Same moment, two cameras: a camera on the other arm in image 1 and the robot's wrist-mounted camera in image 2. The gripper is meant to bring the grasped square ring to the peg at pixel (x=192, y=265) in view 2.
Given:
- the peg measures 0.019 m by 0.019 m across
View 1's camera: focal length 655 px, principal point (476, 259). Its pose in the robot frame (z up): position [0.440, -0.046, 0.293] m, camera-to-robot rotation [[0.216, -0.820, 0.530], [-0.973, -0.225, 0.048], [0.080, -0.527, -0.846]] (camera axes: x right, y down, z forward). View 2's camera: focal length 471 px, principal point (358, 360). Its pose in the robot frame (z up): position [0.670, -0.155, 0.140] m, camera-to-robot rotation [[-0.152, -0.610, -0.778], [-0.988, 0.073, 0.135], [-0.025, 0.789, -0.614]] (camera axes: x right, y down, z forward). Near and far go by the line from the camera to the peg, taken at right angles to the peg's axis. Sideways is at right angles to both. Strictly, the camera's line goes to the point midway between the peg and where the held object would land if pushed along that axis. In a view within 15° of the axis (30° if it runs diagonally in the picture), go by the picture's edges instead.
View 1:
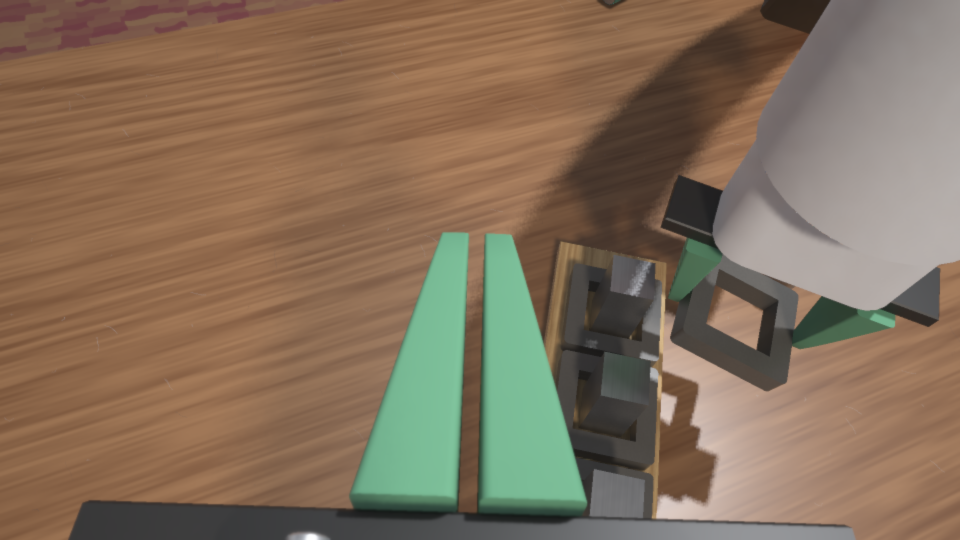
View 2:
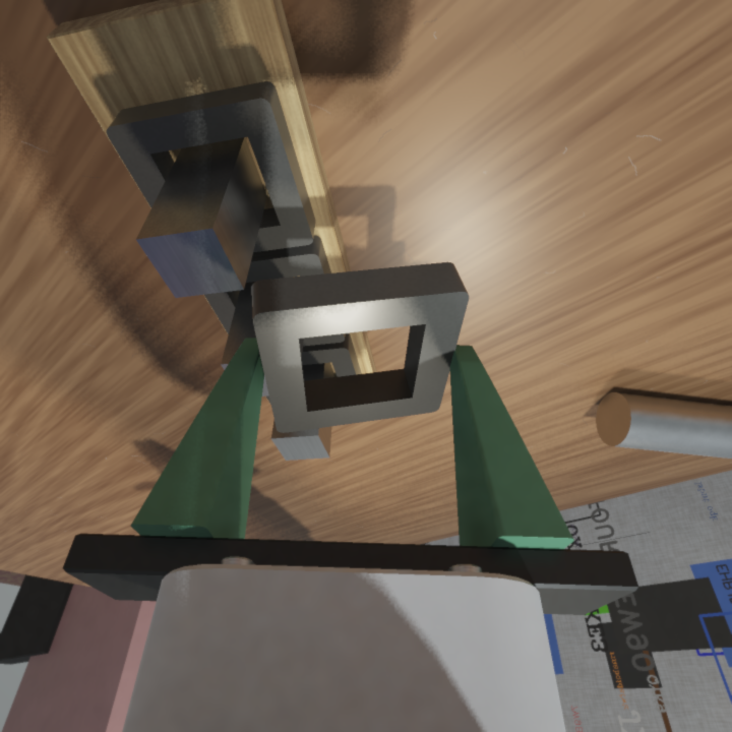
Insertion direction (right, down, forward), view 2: [0.03, -0.79, 0.61]
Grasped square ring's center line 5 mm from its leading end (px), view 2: (358, 355)
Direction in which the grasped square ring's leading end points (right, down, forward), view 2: [-0.17, -0.76, 0.63]
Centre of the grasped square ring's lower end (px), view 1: (728, 321)
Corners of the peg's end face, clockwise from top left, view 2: (135, 239), (212, 228), (243, 289), (175, 297)
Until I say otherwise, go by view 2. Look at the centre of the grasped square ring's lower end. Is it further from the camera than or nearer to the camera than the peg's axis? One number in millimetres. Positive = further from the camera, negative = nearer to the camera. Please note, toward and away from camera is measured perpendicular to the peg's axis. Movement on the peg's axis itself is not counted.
1.8
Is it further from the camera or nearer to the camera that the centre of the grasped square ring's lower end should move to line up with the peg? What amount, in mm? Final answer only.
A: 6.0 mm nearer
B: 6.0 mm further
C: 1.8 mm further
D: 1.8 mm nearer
D
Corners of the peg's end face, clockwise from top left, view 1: (613, 254), (655, 263), (653, 299), (610, 291)
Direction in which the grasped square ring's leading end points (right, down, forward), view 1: [-0.27, 0.47, 0.84]
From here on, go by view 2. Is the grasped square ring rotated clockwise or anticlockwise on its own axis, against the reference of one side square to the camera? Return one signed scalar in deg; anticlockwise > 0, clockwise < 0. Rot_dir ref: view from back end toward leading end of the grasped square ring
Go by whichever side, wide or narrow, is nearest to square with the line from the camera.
-9.3
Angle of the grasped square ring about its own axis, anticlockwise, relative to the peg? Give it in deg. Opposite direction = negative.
-11.7
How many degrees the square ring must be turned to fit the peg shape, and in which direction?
11.7° counterclockwise
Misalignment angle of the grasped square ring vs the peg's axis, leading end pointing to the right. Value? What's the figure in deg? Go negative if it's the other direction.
-10.4
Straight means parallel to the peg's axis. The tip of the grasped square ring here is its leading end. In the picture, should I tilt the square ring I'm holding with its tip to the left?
No
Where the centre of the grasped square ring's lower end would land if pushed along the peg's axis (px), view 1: (717, 334)
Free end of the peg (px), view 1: (633, 276)
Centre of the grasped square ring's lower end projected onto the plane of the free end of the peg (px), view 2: (356, 306)
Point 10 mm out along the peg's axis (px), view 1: (640, 265)
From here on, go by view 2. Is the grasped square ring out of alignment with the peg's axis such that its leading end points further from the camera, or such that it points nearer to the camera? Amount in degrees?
4.7 degrees further
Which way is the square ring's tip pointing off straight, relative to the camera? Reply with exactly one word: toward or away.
away
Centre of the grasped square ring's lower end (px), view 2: (354, 340)
